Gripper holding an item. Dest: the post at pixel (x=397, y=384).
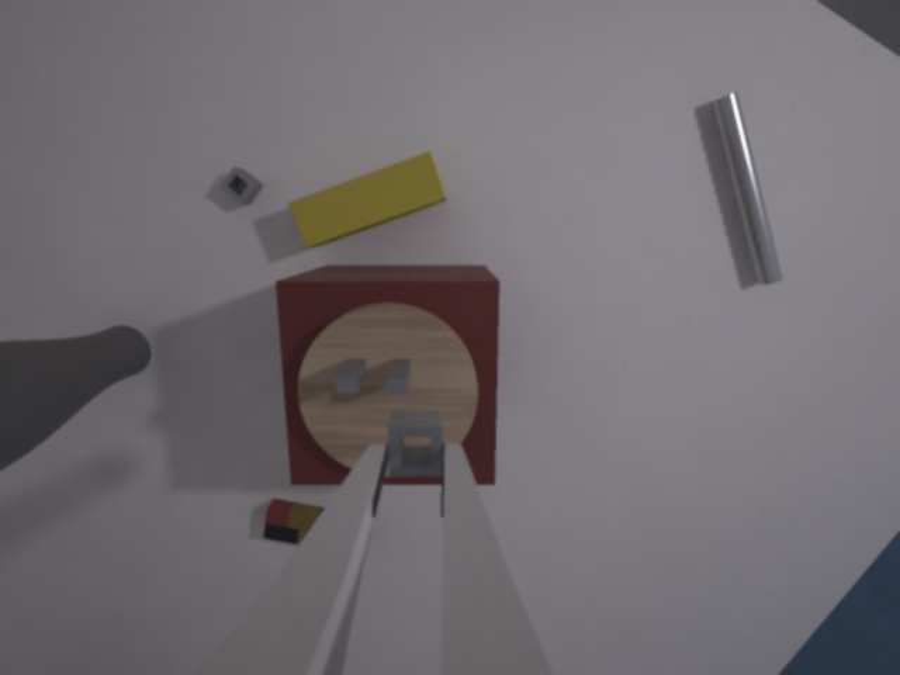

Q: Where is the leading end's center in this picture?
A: (417, 432)

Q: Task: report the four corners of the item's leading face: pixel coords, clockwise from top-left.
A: (392, 409), (442, 409), (442, 455), (393, 455)

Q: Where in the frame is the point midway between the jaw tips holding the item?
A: (416, 449)

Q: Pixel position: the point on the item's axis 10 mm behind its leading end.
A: (415, 448)

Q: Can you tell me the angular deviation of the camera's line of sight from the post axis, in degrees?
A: 20 deg

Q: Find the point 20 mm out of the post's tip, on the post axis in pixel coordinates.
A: (390, 403)

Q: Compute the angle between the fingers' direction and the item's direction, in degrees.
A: 2 deg

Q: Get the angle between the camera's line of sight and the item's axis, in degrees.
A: 25 deg

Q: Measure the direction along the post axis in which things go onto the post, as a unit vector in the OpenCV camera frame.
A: [0.00, -0.21, 0.98]

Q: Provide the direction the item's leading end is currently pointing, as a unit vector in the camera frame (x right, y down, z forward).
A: [-0.01, -0.21, 0.98]

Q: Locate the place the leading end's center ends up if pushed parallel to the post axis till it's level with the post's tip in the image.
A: (423, 390)

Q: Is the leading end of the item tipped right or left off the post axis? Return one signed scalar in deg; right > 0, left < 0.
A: -1

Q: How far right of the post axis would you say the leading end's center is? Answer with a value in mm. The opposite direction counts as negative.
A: +10.1

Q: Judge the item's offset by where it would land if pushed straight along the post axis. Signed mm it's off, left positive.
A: -10.1 mm
